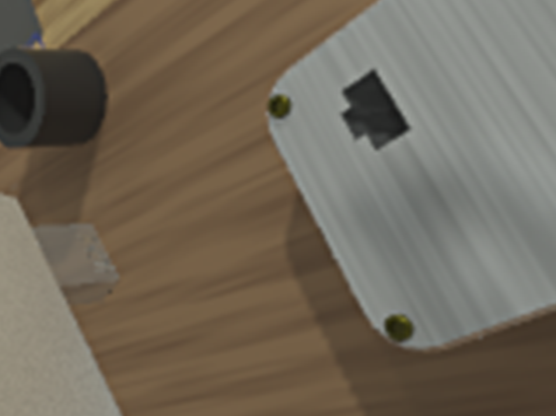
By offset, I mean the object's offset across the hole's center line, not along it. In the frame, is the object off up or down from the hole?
down
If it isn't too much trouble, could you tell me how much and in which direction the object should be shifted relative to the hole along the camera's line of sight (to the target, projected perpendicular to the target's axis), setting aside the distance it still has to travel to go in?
28.6 mm toward the camera
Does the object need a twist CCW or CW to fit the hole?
It needs a 12.4° twist CW.
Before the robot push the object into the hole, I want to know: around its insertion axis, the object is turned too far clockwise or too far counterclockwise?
Too far counterclockwise
